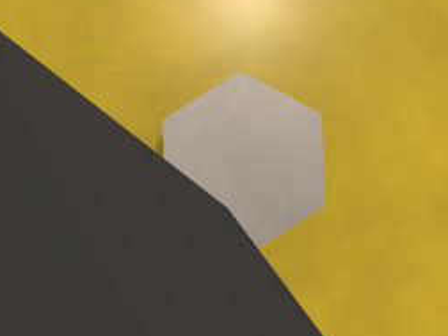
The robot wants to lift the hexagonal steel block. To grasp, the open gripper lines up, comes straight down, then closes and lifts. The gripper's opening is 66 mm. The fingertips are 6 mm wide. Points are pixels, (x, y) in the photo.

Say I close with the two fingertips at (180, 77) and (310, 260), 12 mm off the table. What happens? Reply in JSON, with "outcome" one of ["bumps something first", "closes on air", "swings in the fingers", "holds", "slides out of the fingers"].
{"outcome": "holds"}
